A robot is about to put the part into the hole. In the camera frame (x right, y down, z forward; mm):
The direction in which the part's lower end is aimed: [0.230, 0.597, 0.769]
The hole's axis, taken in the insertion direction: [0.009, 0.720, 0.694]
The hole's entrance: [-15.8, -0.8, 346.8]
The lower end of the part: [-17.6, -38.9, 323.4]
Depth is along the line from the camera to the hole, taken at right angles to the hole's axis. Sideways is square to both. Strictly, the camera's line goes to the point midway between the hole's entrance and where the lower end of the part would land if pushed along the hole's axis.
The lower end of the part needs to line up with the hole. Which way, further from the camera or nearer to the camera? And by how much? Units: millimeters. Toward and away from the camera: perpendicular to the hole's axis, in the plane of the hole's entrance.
10 mm nearer
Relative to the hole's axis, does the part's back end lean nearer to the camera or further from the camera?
nearer
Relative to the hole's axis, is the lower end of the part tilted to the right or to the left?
right
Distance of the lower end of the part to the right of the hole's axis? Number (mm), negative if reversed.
-1
